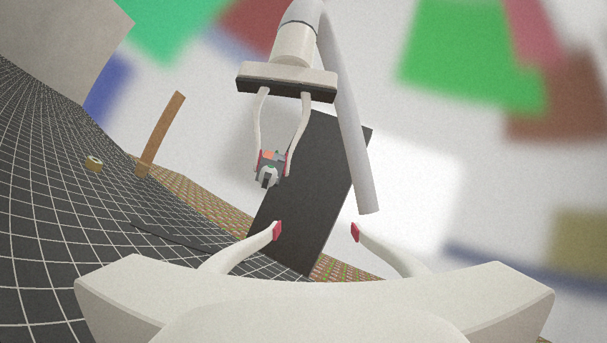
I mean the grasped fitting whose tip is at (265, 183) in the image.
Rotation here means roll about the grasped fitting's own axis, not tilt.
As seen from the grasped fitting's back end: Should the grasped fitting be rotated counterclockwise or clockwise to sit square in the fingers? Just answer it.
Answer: Clockwise
